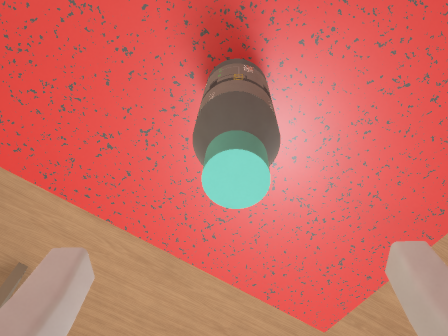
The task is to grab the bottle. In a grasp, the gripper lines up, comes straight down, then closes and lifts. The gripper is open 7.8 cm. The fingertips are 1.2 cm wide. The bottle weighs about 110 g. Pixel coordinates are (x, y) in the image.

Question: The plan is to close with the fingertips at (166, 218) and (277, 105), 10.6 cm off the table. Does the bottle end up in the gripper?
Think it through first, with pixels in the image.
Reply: Way in: clear.
The fingers overlap it by 2.0 cm from their tips.
Width at the pads: 2.9 cm
Once gripped, the pads press on it head-on.
Weight: about 110 g
Center of mass: (236, 118), 0.3 cm horizontally from the middle of where it's gripped
The pads can hold that.
Answer: Yes.
